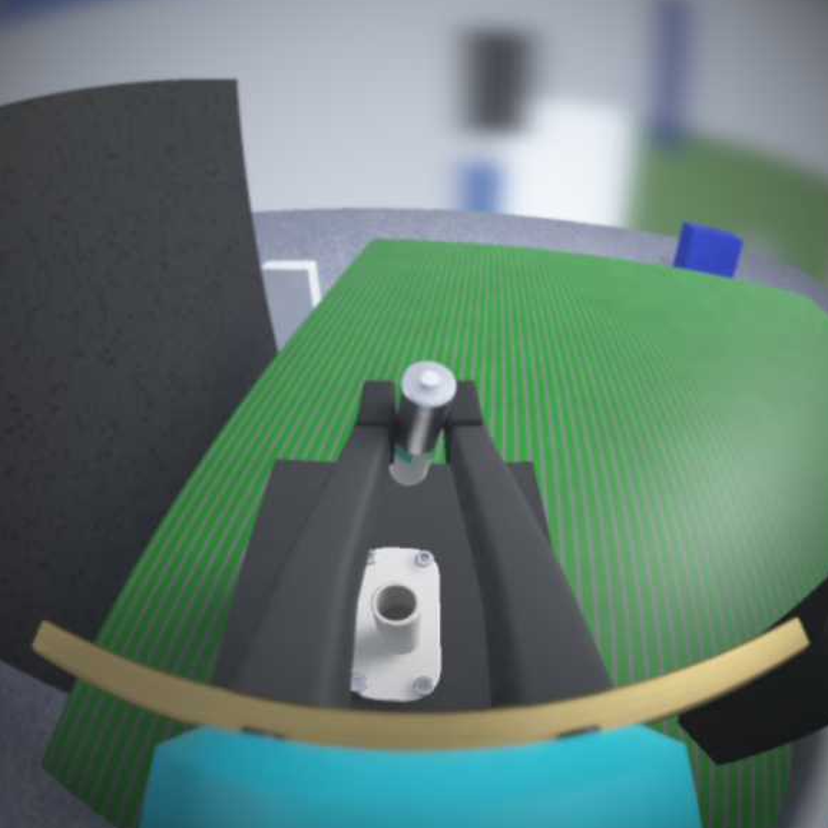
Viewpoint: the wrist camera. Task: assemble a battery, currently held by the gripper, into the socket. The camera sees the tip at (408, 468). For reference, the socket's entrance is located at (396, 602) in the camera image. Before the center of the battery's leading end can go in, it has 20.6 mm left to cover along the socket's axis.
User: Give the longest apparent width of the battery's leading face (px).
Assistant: 35 px

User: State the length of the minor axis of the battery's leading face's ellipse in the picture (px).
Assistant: 32 px

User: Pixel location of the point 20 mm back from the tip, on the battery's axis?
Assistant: (415, 437)

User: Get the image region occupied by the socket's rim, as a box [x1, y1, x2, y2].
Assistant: [375, 585, 416, 620]

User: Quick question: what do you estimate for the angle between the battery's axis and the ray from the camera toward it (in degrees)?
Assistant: 23°

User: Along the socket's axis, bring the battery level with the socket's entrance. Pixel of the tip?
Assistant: (409, 509)

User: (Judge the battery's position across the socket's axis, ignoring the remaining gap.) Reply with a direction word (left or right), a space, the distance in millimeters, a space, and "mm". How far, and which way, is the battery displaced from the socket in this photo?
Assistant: right 6.1 mm

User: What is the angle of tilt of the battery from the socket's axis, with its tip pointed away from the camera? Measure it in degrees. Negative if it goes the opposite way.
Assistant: +18

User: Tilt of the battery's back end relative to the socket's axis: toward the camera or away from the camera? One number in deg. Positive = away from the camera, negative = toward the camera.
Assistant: -18

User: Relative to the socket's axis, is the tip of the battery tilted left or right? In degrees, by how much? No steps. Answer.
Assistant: left, 5°

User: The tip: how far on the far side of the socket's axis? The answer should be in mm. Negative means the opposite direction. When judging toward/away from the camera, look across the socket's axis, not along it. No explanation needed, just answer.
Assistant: +32.1

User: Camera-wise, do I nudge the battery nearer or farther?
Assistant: nearer
